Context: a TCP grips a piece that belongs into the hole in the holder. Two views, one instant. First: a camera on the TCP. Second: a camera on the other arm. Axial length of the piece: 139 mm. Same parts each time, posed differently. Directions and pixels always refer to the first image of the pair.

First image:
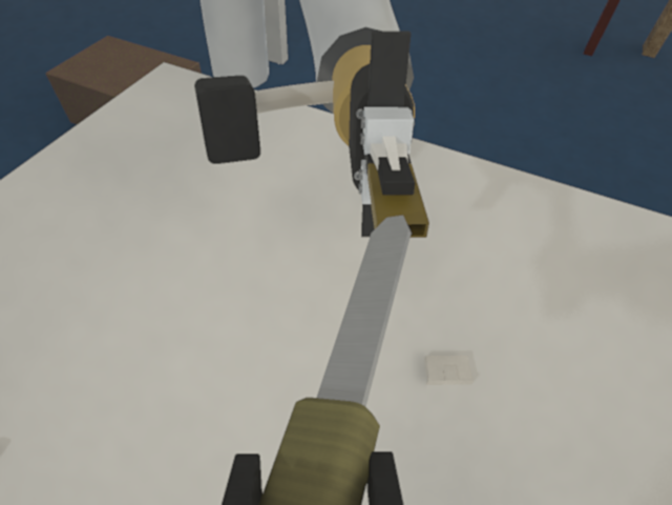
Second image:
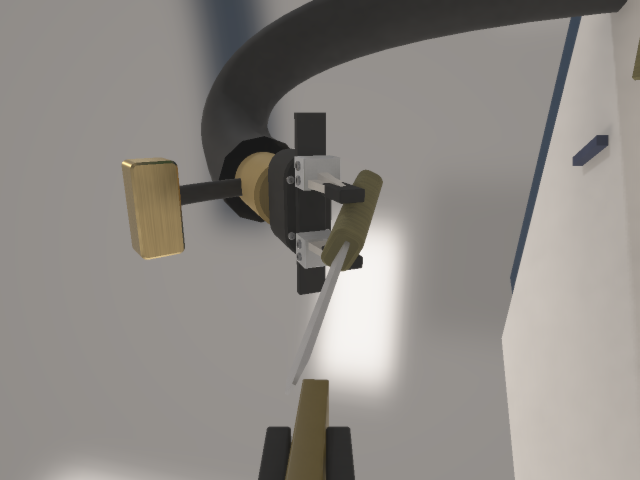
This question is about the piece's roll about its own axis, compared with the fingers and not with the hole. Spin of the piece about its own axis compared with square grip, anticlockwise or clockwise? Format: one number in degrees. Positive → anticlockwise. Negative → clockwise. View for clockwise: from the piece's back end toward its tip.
29
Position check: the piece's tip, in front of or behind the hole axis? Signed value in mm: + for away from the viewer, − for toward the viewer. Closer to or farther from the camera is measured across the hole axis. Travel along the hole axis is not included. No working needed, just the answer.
-8.9
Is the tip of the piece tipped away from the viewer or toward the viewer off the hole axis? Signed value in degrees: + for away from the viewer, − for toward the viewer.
-6
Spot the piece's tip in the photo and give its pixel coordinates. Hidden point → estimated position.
(395, 217)
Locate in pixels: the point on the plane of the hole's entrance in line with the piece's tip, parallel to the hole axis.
(394, 212)

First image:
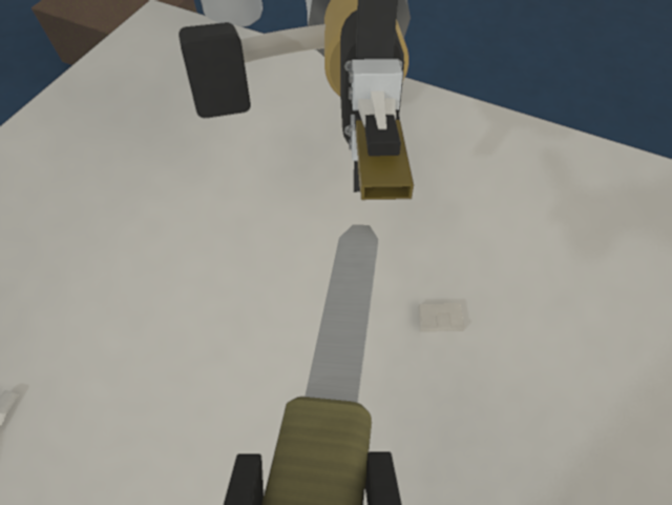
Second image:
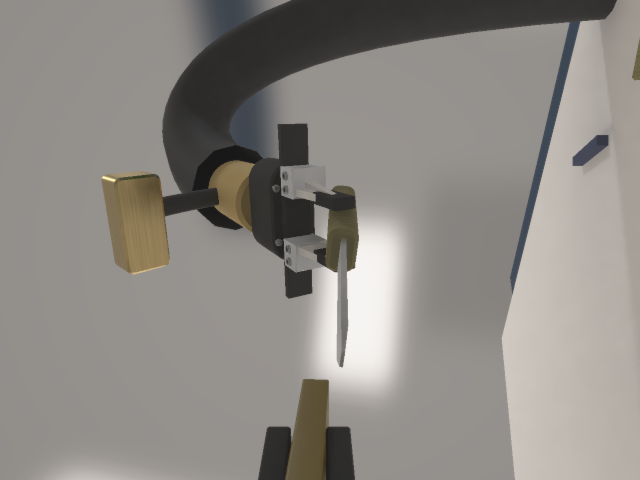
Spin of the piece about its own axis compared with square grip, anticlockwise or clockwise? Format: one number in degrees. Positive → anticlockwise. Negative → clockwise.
7
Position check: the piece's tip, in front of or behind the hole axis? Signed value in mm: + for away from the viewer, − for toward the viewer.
6.1
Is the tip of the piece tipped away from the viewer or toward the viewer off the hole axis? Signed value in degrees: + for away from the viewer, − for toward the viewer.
3
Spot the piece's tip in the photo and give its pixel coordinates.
(361, 225)
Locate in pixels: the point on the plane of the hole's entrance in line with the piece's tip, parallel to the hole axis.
(359, 207)

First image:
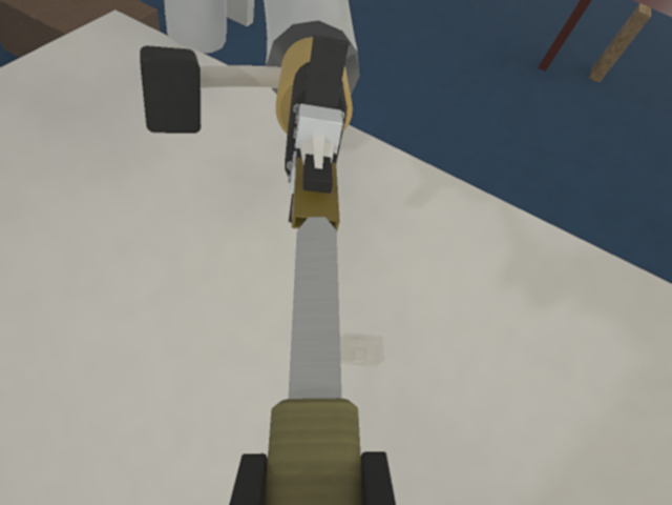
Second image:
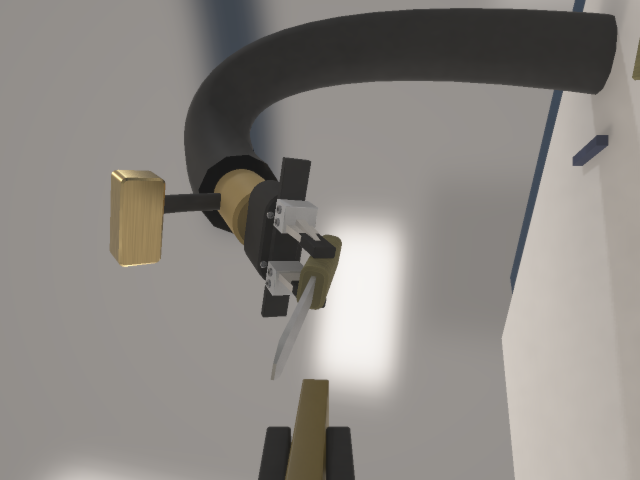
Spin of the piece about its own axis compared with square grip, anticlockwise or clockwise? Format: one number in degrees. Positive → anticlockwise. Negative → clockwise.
0
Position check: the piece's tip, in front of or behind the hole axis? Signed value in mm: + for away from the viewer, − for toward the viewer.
-15.7
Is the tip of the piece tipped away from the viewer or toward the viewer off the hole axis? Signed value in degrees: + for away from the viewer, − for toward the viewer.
-5
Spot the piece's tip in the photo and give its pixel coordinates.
(317, 218)
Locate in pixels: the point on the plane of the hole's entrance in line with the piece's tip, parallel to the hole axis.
(316, 194)

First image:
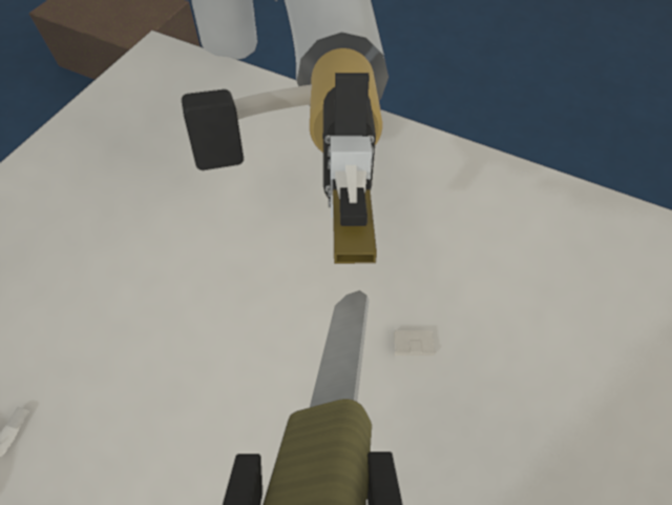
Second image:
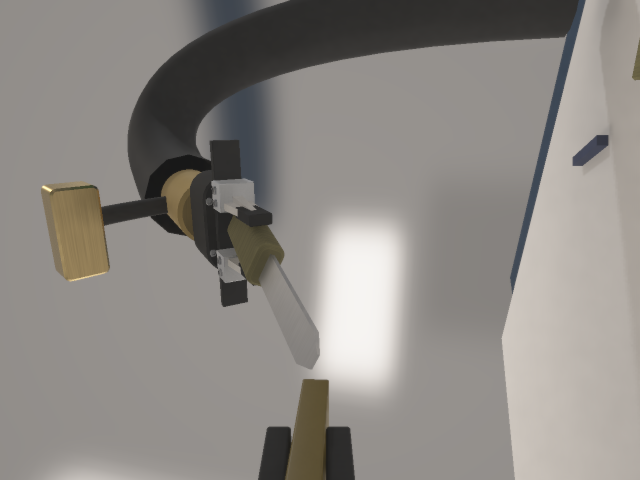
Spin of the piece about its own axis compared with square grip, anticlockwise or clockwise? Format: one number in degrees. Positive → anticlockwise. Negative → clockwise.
25
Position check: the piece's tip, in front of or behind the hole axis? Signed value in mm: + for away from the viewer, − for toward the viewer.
-2.3
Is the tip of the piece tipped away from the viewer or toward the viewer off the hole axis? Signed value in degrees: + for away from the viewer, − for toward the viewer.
24
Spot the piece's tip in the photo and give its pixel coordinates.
(353, 293)
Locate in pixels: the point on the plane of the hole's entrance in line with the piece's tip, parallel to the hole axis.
(351, 255)

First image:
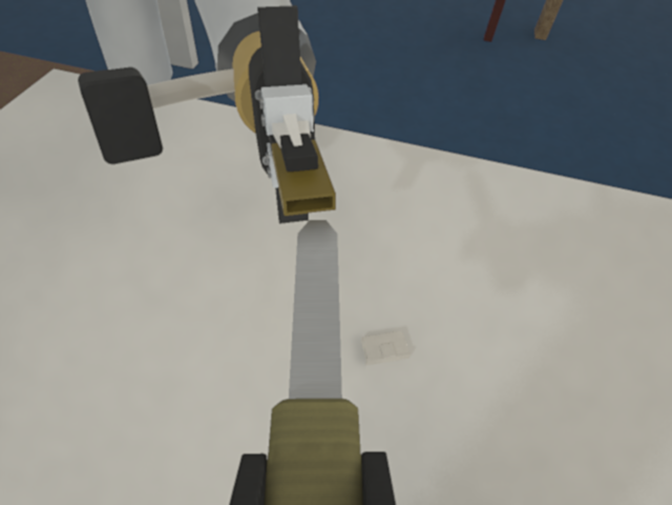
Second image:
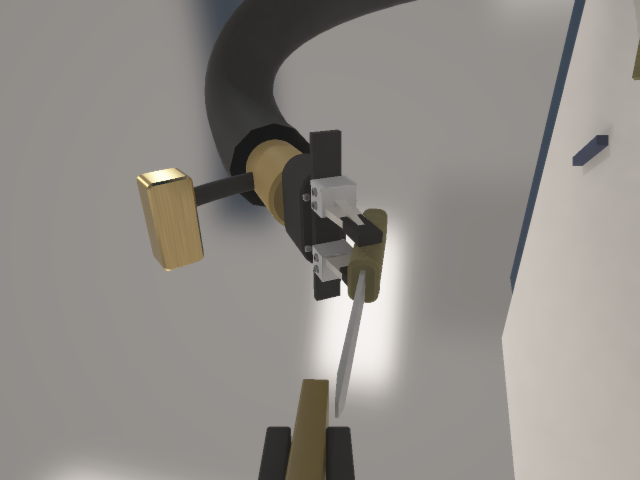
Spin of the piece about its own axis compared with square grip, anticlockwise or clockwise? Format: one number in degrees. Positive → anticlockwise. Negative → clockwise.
0
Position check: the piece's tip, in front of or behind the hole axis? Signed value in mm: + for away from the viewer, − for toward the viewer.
6.6
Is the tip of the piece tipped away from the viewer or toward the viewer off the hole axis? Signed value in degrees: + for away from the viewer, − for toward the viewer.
-6
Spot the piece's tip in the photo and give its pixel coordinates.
(317, 220)
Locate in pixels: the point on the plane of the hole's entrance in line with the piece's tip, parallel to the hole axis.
(316, 217)
